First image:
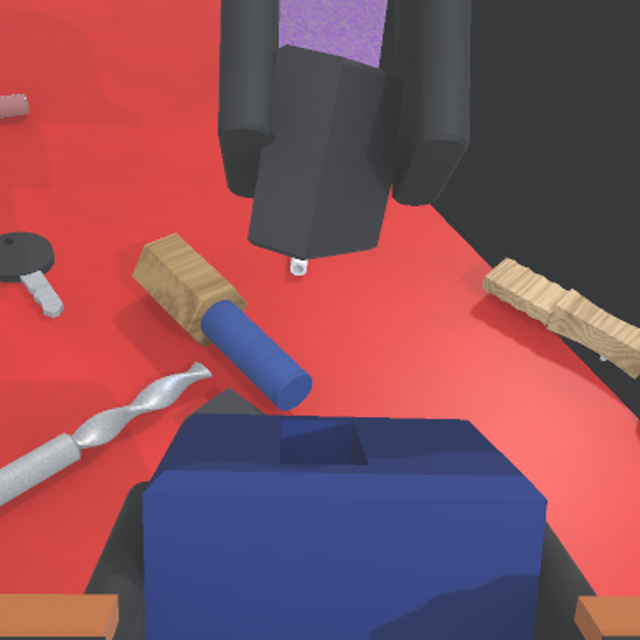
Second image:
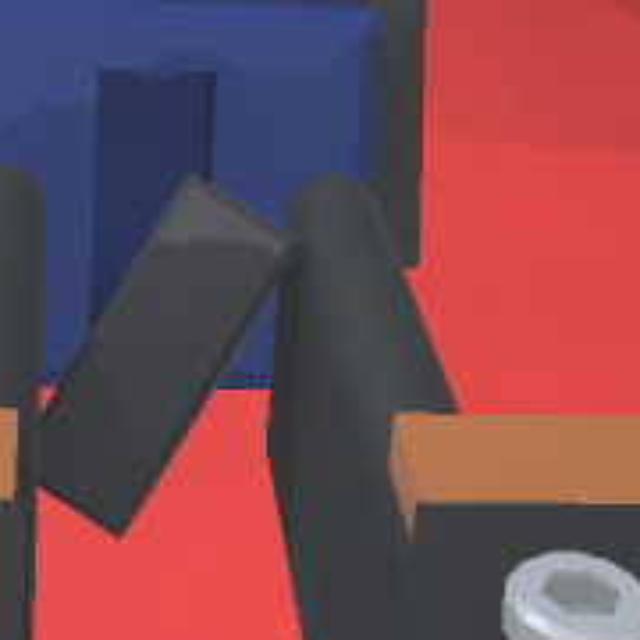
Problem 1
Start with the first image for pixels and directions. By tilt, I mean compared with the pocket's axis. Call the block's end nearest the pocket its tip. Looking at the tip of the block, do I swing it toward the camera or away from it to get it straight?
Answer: Toward
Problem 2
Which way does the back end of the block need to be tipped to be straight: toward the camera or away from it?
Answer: The back end needs to be tipped away from the camera.
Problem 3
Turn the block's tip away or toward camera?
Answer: toward
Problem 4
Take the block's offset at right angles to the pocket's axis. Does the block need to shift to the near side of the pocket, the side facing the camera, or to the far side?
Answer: near
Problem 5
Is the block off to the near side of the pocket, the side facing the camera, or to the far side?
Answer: far
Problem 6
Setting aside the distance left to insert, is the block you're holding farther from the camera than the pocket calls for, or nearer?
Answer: Farther
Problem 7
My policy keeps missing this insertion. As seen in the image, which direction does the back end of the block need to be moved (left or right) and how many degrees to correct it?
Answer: Left, 10 degrees
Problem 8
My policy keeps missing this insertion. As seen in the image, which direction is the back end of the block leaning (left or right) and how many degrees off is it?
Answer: Right, 10 degrees
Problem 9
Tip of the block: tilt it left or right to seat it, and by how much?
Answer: Right by 10°
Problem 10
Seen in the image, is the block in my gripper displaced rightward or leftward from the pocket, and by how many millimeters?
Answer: Leftward, 1 mm
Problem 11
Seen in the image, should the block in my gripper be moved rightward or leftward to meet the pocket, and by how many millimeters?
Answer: Rightward, 1 mm
